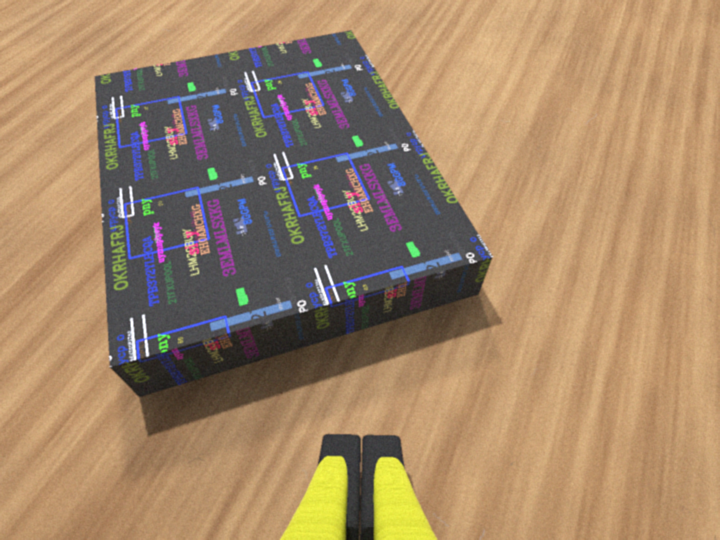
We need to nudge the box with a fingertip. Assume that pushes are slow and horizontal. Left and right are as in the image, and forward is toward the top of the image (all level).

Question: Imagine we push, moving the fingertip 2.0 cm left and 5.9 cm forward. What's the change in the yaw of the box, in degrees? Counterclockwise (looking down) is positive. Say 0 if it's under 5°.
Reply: 0

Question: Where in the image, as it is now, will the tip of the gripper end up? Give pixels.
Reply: (297, 264)

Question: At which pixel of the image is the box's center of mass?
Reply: (267, 174)
